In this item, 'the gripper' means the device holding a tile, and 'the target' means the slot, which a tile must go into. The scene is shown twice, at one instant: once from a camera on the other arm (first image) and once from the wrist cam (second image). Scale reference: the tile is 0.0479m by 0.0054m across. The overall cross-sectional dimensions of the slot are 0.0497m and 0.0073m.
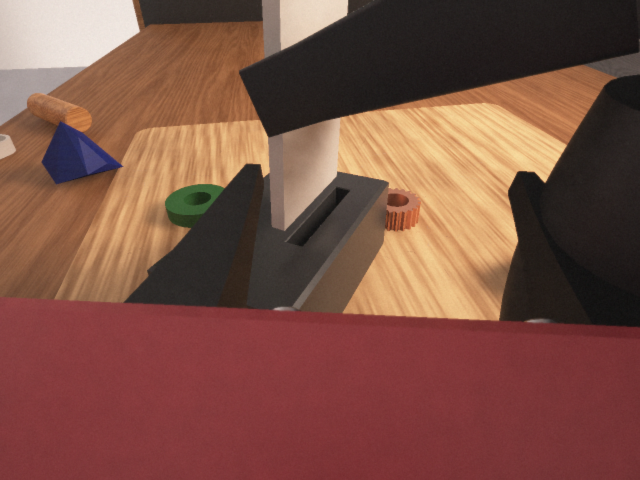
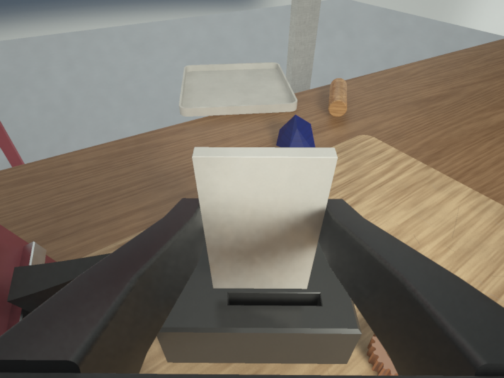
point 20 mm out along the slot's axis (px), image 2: [276, 277]
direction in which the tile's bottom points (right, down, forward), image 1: [-0.03, 0.80, 0.60]
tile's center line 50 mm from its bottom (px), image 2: [262, 220]
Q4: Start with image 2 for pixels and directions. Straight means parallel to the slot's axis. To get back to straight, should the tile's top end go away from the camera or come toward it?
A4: Away
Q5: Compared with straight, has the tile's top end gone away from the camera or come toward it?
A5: Toward
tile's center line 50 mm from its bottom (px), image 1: [309, 72]
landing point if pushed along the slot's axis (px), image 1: [308, 221]
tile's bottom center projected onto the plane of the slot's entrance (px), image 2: [259, 294]
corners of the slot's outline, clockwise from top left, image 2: [228, 292], [319, 293], [322, 305], [227, 304]
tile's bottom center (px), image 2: [260, 283]
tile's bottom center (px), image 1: [307, 199]
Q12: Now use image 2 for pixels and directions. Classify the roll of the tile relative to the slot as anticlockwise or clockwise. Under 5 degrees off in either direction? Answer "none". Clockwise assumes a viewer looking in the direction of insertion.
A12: none
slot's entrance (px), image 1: [320, 213]
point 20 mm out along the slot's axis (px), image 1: [320, 171]
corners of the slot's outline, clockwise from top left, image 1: [335, 186], [349, 189], [302, 245], [285, 241]
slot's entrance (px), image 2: [274, 298]
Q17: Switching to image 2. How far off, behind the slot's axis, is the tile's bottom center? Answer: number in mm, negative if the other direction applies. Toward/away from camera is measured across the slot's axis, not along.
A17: 1.6
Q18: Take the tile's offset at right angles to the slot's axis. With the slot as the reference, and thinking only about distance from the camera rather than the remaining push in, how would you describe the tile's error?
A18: Further from the camera than the target
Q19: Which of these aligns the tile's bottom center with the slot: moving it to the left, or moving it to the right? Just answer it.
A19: right
